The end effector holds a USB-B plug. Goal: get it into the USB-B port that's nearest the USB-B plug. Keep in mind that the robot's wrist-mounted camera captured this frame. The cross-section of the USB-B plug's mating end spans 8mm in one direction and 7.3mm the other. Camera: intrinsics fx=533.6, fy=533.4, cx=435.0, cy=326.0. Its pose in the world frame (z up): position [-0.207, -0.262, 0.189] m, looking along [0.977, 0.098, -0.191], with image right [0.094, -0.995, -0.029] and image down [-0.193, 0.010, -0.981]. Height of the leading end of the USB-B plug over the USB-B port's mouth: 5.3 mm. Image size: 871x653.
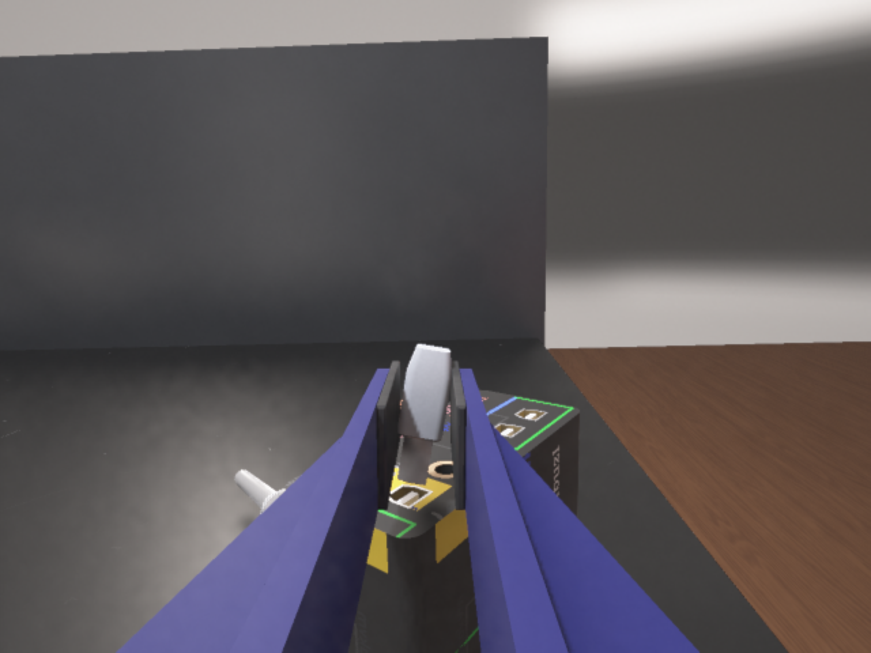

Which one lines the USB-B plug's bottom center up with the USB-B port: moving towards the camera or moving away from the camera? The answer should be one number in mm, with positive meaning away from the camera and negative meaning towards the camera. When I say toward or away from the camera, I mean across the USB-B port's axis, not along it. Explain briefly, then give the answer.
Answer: Bottom at (411,478), USB-B port at (407,494)
Gap along the axis ≈ 5.3 mm
Pushed straight in, it lands at (412,497)
Its miss has a component of 2.7 px towards the camera
Scale that way ≈ 1.94 px/mm
Offset = 2.7 / 1.94 = 1.4 mm
=> +1.4
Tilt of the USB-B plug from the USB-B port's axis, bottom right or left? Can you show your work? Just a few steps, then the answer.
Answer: Bottom at (411,478)
30 mm back along its center line: (431,362)
If it were straight, that would be at (407,364)
The difference has a component of 24.4 px right
At about 4.03 px/mm, that's 24.4 / 4.03 = 6.1 mm
Its top leans asin(6.1 / 30) = 12° that way, so its bottom points left
=> left
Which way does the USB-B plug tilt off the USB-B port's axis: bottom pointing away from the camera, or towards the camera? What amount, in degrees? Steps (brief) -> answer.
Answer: If it were straight, the USB-B plug would be seen about 63° from end-on
It's seen about 71° from end-on
Its top leans 71 - 63 = 8° away from the camera, so its bottom points towards the camera
=> towards, 8 deg
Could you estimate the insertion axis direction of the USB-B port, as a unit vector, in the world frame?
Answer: [0.00, 0.00, -1.00]
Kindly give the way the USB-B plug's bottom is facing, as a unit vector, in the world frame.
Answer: [-0.16, 0.18, -0.97]
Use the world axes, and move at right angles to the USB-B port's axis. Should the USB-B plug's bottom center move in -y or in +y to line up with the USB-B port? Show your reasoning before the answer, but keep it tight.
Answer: Move right ≈ -1.3 mm, along [0.16, -0.99, 0.00]
Move away from the camera ≈ 1.4 mm, along [0.99, 0.16, 0.00]
y: -1.3 × -0.99 + 1.4 × 0.16 = 1.5 mm
=> +y
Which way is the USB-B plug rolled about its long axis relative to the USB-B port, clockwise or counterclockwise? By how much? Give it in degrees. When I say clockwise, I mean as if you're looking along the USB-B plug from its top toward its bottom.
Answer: counterclockwise, 37 deg
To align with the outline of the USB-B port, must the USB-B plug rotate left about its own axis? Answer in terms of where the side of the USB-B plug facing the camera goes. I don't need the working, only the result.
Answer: yes
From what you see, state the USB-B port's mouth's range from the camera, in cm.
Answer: 14.5 cm
